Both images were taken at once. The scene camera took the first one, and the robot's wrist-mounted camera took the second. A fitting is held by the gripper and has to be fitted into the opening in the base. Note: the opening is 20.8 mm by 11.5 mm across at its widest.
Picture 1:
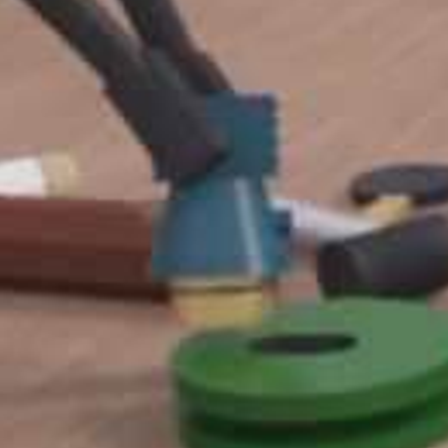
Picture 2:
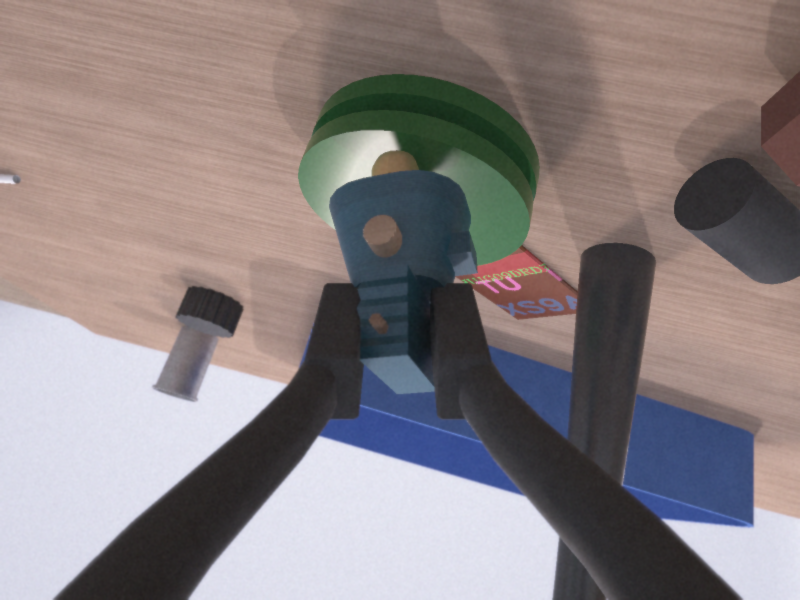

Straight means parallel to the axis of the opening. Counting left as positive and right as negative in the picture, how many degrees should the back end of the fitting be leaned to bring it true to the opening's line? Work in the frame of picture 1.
3°
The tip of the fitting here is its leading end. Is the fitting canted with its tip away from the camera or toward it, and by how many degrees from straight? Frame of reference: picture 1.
Tip toward the camera, 14°
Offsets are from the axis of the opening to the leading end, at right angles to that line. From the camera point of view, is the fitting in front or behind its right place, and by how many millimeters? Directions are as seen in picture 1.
Behind, 4.6 mm
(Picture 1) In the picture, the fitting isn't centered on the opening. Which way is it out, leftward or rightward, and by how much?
Leftward, 14.0 mm
